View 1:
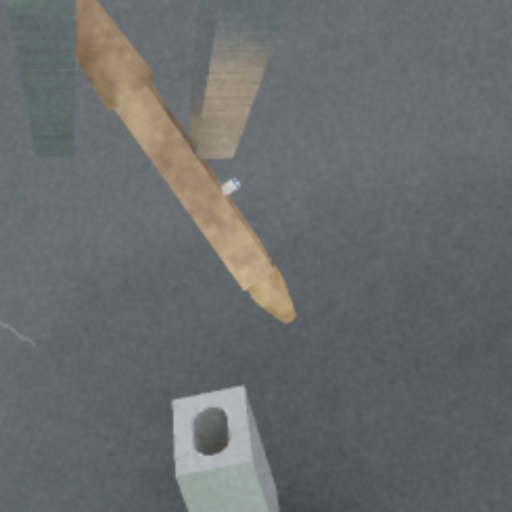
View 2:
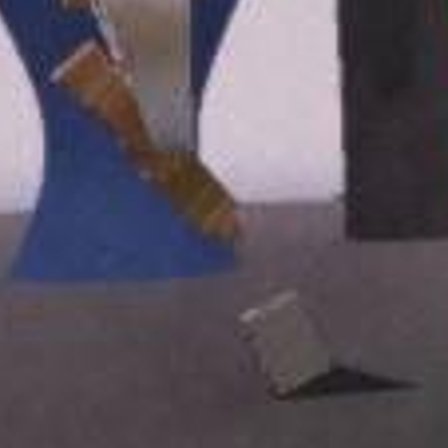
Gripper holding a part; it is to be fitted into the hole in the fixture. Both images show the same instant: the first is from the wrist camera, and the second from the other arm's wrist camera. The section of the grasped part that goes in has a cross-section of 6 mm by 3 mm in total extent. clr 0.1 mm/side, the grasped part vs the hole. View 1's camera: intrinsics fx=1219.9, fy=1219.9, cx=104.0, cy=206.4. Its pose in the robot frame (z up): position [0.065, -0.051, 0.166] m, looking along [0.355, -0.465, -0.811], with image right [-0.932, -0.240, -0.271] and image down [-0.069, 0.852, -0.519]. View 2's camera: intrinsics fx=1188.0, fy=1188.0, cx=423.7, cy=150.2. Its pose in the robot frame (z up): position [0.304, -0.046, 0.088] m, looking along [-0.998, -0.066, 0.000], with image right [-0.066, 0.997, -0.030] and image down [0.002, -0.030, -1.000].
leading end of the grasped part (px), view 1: [288, 316]
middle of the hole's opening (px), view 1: [210, 429]
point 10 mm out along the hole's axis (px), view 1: [183, 349]
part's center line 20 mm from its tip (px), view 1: [155, 126]
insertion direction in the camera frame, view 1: [0.29, 0.80, 0.52]
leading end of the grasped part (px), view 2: [238, 238]
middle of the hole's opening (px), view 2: [268, 306]
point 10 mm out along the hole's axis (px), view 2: [244, 256]
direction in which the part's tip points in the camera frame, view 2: [0.52, 0.69, 0.50]
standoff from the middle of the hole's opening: 12.2 mm
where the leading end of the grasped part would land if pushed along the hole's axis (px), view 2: [266, 296]
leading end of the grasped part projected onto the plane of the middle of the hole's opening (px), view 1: [316, 418]
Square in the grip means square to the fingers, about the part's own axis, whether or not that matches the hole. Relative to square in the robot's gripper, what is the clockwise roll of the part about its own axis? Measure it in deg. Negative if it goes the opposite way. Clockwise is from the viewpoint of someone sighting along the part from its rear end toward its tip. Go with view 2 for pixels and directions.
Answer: +3
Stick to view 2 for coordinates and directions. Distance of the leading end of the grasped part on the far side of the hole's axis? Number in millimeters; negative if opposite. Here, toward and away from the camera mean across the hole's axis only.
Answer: +9.9
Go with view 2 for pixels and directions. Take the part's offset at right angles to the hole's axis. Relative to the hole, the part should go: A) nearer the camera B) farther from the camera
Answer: A
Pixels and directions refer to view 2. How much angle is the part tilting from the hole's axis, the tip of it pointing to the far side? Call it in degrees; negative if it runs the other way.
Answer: +22
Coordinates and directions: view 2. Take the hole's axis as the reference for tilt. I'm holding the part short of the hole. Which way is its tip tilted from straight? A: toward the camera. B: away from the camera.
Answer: B
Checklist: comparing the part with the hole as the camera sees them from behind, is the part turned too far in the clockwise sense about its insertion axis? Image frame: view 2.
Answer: No
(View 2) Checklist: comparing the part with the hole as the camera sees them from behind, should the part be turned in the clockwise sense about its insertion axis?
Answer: Yes
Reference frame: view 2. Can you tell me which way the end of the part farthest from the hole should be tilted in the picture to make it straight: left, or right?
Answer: Right
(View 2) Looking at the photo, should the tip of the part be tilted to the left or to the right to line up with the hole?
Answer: To the left.
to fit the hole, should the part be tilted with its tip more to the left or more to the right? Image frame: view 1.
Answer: left
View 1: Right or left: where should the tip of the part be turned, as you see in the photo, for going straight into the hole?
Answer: left
